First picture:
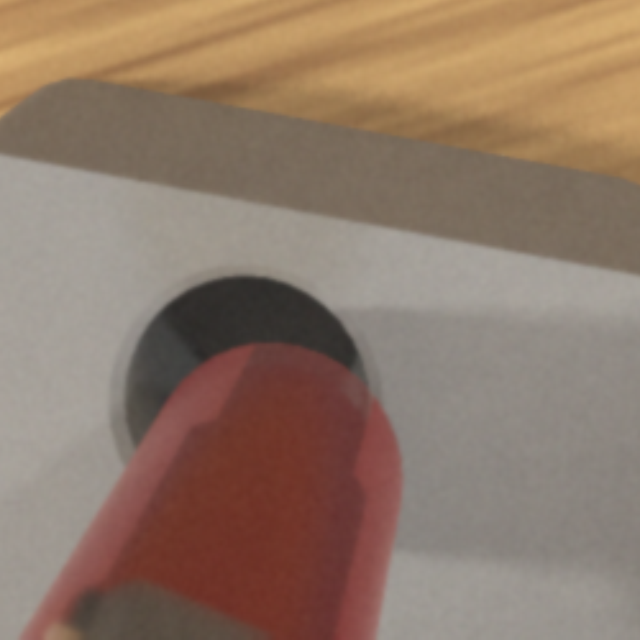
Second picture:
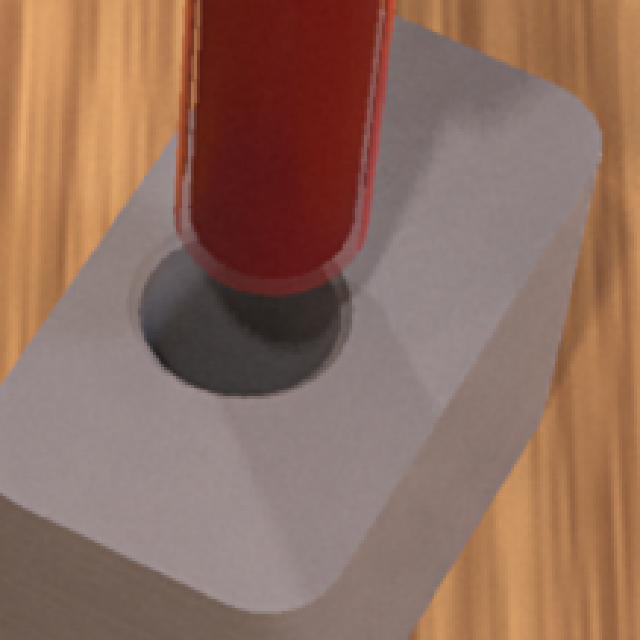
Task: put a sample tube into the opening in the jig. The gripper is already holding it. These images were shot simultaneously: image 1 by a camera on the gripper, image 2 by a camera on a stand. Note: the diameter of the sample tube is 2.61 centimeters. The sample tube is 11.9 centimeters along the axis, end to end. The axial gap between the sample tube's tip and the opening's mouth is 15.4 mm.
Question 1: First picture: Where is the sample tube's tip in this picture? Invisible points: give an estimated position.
(276, 469)

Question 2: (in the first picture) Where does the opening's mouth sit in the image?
(245, 404)

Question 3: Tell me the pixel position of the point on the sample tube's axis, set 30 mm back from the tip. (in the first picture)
(230, 587)

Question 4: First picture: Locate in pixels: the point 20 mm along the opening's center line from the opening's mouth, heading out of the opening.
(228, 466)

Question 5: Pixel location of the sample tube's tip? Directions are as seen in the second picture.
(271, 216)

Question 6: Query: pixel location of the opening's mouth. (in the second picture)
(240, 307)

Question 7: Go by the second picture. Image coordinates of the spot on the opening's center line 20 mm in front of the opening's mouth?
(250, 217)

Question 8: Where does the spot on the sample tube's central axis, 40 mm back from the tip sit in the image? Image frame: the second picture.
(287, 36)

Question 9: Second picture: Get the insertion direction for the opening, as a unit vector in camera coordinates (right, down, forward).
[0.00, 0.49, 0.87]

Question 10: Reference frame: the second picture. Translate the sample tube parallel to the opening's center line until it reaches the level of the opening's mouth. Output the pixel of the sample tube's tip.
(262, 286)

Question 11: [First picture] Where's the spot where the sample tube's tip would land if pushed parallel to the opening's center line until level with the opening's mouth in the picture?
(285, 421)

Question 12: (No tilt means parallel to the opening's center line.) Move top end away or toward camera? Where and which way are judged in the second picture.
away

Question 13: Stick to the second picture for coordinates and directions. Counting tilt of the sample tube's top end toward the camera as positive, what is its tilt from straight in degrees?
4°

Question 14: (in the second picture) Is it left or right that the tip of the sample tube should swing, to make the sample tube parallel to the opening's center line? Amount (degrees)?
left, 1°

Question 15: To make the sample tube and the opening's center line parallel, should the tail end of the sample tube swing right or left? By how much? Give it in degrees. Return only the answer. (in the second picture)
right, 1°

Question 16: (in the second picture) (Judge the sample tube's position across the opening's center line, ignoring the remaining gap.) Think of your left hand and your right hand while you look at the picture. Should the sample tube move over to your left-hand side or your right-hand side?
It should move over to the left-hand side.

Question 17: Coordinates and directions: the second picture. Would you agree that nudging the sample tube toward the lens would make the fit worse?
No
